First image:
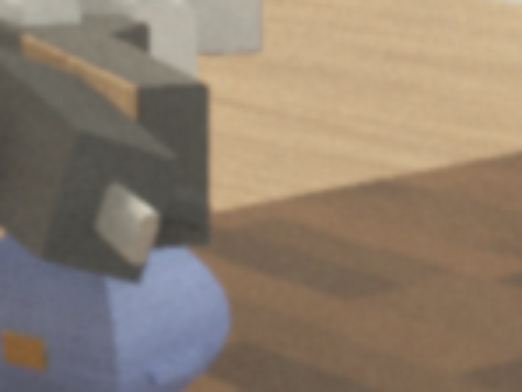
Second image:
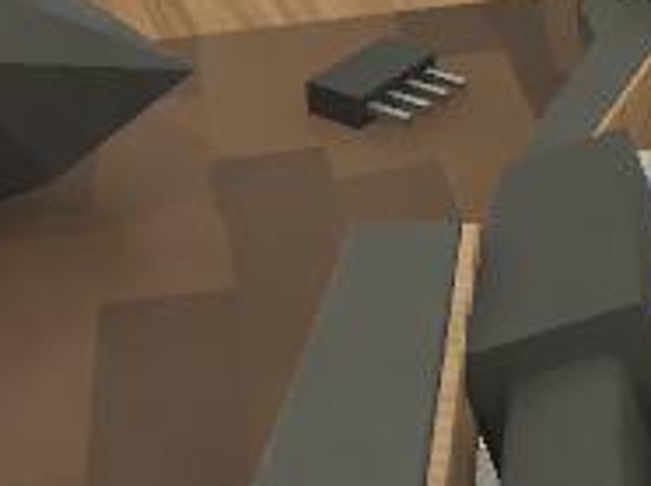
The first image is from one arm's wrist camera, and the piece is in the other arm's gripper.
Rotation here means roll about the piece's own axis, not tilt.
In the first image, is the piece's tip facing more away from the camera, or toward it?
Toward
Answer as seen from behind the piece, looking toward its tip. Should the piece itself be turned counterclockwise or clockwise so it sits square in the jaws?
Clockwise
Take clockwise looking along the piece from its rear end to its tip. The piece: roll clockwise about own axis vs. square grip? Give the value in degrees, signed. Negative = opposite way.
-19.2
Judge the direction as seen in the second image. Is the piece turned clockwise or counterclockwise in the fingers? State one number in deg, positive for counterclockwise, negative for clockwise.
19.2
